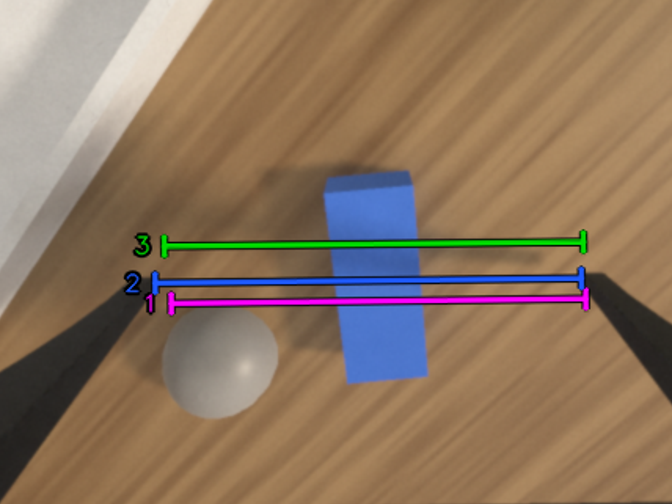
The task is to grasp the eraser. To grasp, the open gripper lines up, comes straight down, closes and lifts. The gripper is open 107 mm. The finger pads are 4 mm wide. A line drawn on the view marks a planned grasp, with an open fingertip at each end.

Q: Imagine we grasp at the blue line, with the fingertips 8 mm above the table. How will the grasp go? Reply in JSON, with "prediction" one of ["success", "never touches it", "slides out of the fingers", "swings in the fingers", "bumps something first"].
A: {"prediction": "success"}
